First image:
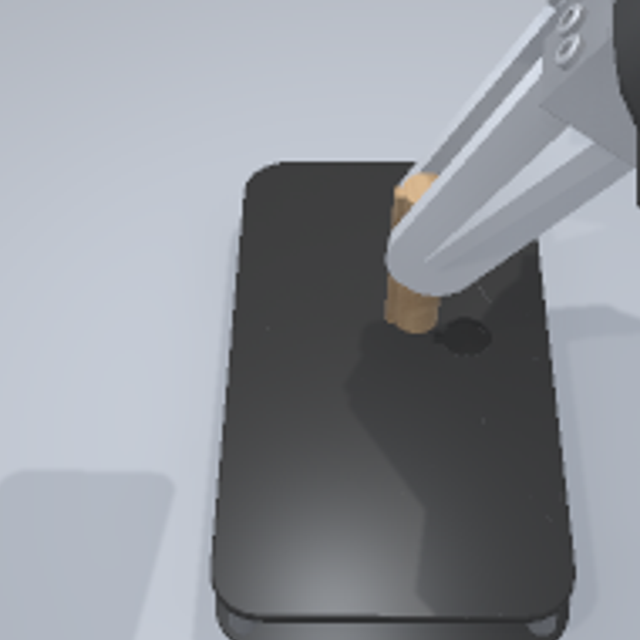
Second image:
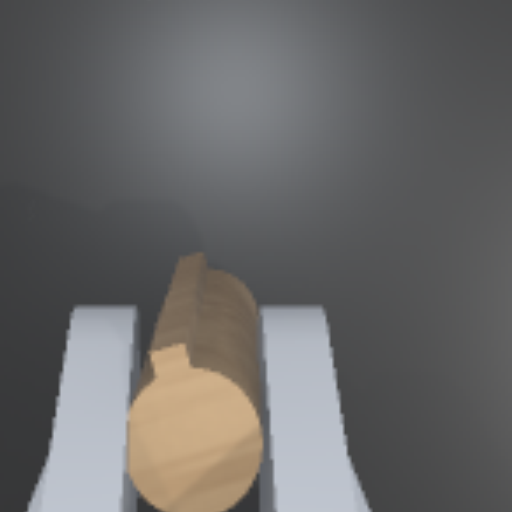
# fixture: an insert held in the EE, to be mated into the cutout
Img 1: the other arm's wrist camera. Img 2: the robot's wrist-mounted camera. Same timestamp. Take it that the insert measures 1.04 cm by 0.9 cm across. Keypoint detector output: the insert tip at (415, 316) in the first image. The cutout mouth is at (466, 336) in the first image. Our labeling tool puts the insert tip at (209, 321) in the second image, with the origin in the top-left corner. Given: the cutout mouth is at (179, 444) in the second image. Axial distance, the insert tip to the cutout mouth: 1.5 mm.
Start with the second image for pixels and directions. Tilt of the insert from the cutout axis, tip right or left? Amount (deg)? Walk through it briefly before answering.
Tip at (209, 321)
30 mm back along its center line: (196, 415)
If it were straight, that would be at (208, 394)
The difference has a component of 11.8 px left
At about 14.54 px/mm, that's 11.8 / 14.54 = 0.8 mm
Its tail end leans asin(0.8 / 30) = 2° that way, so its tip points right
So: Right, 2 deg
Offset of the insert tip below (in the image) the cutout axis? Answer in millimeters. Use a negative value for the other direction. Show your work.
Tip at (209, 321), cutout at (179, 444)
Gap along the axis ≈ 1.5 mm
Pushed straight in, it lands at (209, 318)
Its miss has a component of 125.7 px toward the top of the picture
Scale that way ≈ 11.9 px/mm
Offset = 125.7 / 11.9 = 10.6 mm
So: -10.6
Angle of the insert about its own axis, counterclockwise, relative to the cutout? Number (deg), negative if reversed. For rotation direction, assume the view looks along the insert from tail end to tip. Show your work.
Across its tip, its midline runs from (162, 335) to (256, 306)
Matched to the cutout, that would run from (161, 327) to (258, 314)
So it's rolled about 9° counterclockwise
So: 9
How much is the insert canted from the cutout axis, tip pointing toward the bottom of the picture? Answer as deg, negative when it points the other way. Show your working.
Tip at (209, 321)
30 mm back along its center line: (196, 415)
If it were straight, that would be at (208, 394)
The difference has a component of 21.5 px toward the bottom of the picture
At about 15.8 px/mm, that's 21.5 / 15.8 = 1.4 mm
Its tail end leans asin(1.4 / 30) = 3° that way, so its tip points toward the top of the picture
So: -3
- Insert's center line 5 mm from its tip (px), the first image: (416, 299)
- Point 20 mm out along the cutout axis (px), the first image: (470, 267)
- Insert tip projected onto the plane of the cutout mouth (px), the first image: (415, 320)
